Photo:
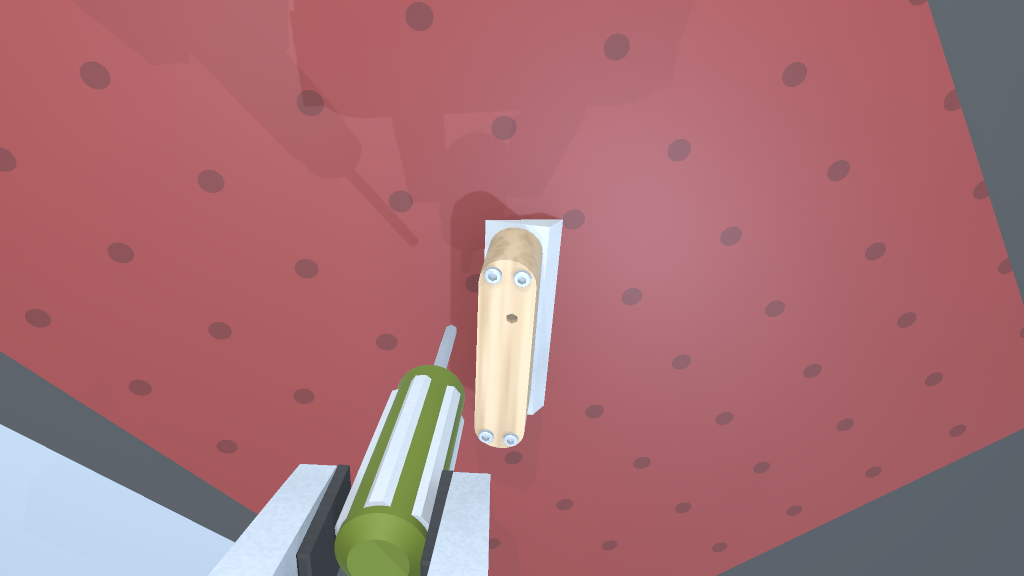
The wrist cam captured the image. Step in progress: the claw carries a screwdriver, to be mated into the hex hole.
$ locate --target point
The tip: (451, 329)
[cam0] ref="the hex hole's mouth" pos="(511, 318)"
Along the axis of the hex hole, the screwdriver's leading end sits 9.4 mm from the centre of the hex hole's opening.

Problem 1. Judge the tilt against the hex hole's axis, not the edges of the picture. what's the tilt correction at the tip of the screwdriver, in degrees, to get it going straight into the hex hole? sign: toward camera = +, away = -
+14°

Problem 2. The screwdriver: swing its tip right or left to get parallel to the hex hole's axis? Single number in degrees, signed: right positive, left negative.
+1
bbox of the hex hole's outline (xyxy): [506, 313, 517, 323]
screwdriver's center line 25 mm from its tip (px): (439, 368)
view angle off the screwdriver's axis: 25°
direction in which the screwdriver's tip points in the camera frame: [0.05, -0.35, 0.93]
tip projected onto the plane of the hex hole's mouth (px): (457, 311)
